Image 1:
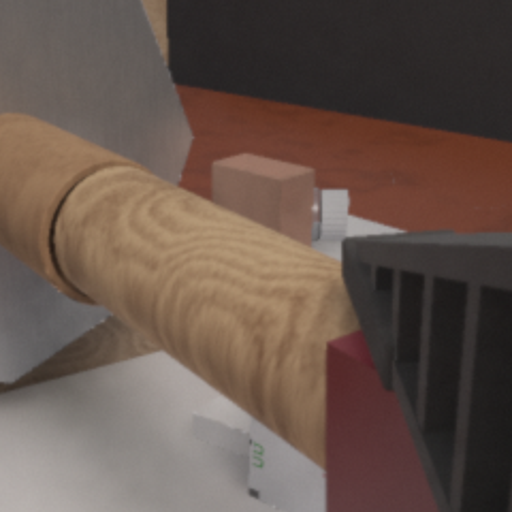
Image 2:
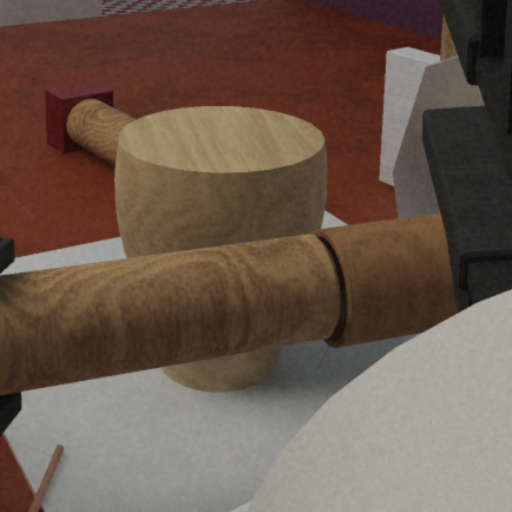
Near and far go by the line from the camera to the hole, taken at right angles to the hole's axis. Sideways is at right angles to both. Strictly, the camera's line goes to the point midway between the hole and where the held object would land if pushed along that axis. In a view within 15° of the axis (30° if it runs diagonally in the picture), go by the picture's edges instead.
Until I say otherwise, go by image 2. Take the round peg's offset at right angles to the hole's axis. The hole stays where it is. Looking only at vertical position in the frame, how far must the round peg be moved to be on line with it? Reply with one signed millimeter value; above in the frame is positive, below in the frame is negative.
-1.0 mm
